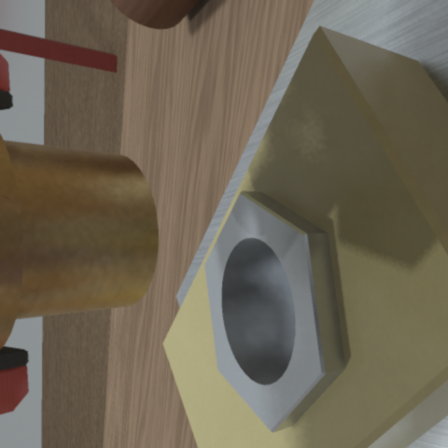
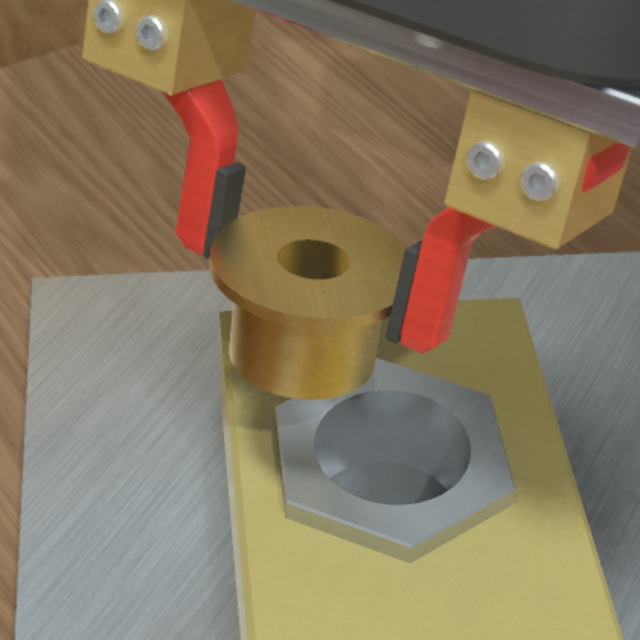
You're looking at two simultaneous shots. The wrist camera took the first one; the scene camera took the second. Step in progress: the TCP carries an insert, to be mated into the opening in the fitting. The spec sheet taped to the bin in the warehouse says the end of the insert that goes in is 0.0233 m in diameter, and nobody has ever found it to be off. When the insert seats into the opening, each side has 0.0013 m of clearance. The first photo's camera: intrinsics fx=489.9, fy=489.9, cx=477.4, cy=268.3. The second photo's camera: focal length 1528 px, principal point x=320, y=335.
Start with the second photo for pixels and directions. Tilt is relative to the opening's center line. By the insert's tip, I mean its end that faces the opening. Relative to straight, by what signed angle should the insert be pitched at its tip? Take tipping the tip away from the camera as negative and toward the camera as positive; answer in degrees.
-8°

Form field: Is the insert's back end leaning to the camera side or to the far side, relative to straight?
The back end leans 8° to the far side.

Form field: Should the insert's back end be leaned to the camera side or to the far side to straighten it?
The back end should be leaned 8° to the camera side.

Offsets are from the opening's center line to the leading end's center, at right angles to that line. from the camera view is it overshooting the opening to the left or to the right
to the left

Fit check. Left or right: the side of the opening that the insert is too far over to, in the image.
Left

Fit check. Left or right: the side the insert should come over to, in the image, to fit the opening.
Right

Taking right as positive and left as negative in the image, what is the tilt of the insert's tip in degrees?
-4°

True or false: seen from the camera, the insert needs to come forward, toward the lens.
True

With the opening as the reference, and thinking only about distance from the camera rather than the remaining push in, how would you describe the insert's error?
Further from the camera than the target

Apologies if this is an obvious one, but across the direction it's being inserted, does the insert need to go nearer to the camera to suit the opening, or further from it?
nearer
